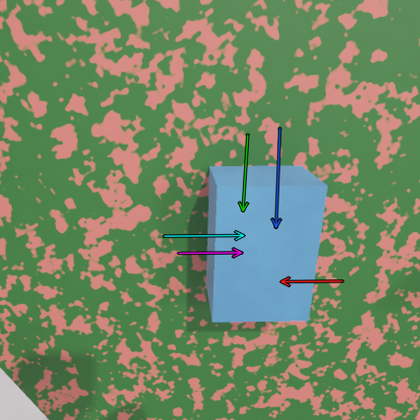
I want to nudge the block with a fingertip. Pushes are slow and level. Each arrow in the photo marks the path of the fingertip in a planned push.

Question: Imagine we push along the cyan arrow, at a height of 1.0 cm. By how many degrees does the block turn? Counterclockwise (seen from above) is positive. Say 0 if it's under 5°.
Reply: 0
